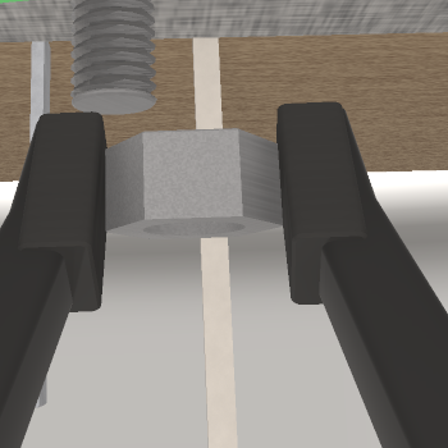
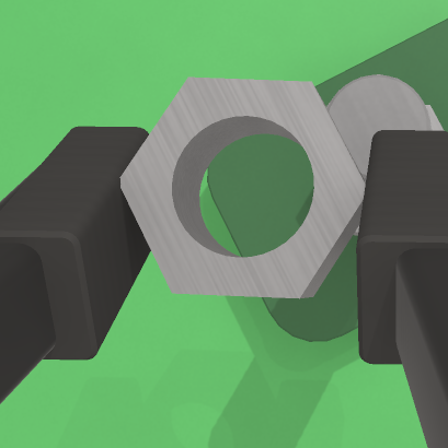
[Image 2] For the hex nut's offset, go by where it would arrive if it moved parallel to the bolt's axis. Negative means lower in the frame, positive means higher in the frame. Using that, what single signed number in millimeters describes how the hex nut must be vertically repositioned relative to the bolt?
+11.2 mm

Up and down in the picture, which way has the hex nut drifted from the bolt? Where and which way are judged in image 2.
Down

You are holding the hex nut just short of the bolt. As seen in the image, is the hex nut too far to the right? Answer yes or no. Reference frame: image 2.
No

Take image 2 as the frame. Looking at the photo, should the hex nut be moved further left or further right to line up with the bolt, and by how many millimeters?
Further right, 14.3 mm

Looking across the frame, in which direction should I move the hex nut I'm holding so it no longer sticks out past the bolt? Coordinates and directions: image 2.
To the right.
